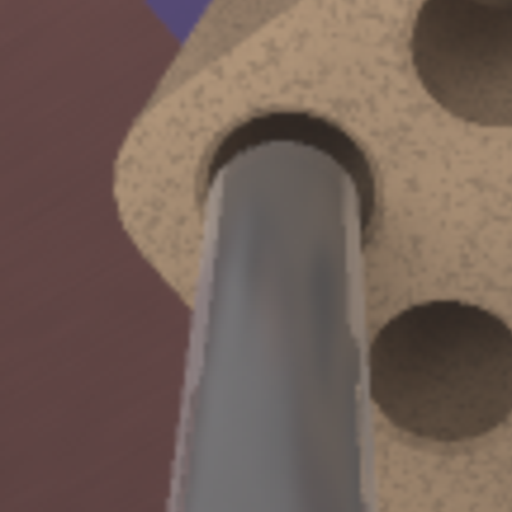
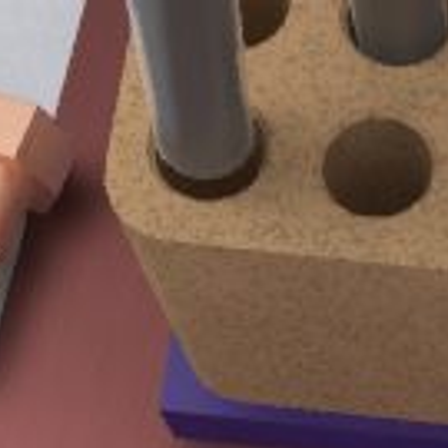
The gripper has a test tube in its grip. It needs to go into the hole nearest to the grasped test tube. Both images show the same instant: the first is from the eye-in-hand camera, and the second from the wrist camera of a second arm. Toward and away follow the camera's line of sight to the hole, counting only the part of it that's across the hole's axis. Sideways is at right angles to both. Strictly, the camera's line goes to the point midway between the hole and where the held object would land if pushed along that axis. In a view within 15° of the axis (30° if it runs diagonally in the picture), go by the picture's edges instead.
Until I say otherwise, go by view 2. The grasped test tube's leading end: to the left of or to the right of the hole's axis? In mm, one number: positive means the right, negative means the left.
0

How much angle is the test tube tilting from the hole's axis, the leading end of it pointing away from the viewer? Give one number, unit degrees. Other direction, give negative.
-2

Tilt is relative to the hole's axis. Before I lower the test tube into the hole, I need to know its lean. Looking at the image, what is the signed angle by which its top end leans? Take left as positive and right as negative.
-7°

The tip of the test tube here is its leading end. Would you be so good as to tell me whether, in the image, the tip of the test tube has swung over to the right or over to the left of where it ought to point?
It has swung 7° over to the left.
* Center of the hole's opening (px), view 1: [289, 194]
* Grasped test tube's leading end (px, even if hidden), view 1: [283, 205]
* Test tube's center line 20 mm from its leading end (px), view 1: [280, 305]
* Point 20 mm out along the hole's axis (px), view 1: [257, 286]
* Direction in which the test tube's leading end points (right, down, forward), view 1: [-0.12, -0.39, 0.91]
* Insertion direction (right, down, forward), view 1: [0.00, -0.36, 0.93]
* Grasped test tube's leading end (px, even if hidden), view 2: [205, 140]
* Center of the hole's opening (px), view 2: [208, 146]
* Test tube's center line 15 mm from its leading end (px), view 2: [194, 71]
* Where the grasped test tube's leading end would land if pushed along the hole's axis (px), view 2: [208, 149]
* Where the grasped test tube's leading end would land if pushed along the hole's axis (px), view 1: [286, 196]
